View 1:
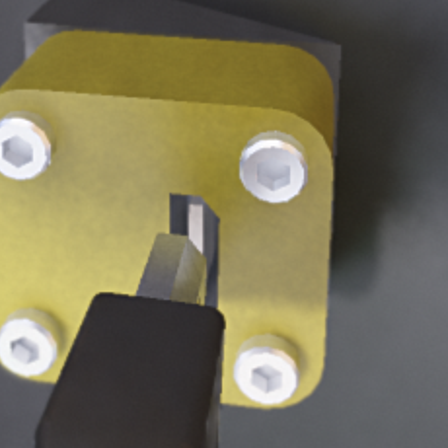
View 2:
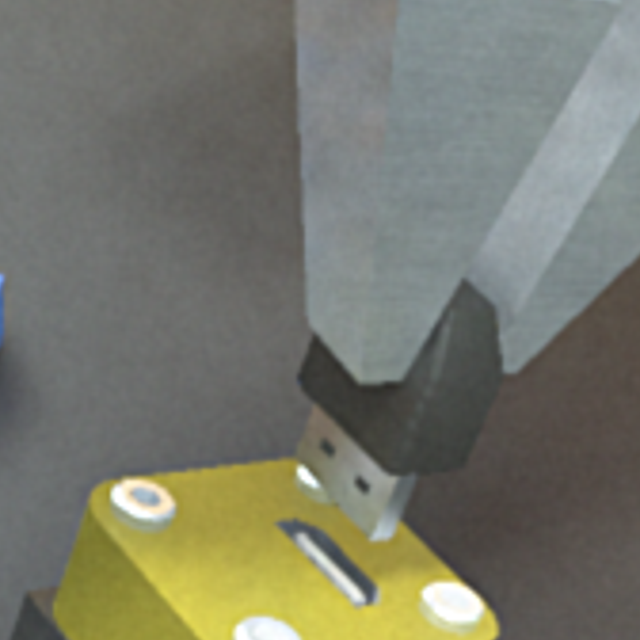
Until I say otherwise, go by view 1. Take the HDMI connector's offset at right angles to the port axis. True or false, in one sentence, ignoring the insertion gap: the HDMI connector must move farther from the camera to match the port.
True, it must move farther from the camera.
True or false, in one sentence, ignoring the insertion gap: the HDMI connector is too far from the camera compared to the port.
False, it is not too far from the camera.
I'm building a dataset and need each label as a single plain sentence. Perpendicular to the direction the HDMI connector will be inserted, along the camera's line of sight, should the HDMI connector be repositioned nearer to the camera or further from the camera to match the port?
It should be repositioned further from the camera.
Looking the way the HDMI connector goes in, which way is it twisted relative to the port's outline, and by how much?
Clockwise, 2°
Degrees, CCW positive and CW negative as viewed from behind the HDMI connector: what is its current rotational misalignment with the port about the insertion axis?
-2°
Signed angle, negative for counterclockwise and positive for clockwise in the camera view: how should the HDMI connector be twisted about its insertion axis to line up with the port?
-2°
